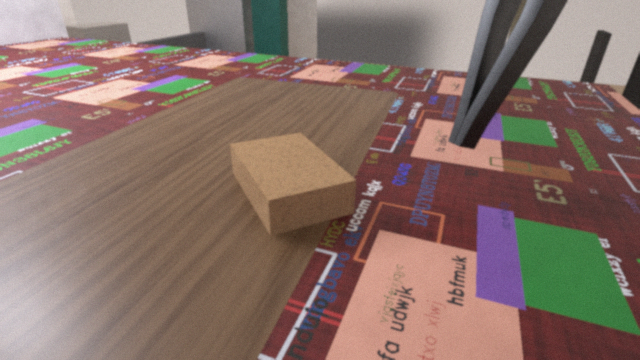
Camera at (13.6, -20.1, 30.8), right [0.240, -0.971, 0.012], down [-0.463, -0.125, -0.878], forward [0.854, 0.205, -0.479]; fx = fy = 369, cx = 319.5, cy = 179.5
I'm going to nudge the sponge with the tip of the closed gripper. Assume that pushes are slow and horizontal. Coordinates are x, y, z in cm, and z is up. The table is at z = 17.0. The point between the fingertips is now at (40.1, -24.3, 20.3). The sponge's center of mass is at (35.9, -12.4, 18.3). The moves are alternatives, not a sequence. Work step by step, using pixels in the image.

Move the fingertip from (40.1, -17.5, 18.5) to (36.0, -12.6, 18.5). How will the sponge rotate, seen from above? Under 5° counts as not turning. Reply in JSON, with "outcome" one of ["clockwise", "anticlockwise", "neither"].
Center of mass: (287, 176)
Path: (366, 157) to (290, 172)
The line of the push goes through the center of mass.
That leaves almost no lever to turn it.
Answer: {"outcome": "neither"}

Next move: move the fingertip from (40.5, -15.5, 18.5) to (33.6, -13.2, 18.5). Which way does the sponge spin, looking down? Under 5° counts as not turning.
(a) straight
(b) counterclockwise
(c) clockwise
Center of mass: (287, 176)
Path: (342, 152) to (289, 190)
Looking along the push, its line passes 1.5 cm left of the center of mass.
Pushing on the left turns it clockwise.
Answer: c

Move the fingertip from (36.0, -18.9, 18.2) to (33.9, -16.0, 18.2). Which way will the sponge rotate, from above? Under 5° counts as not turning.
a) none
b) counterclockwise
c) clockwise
Center of mass: (287, 176)
Path: (378, 188) to (330, 197)
Looking along the push, its line passes 3.7 cm left of the center of mass.
Pushing on the left turns it clockwise.
Answer: c
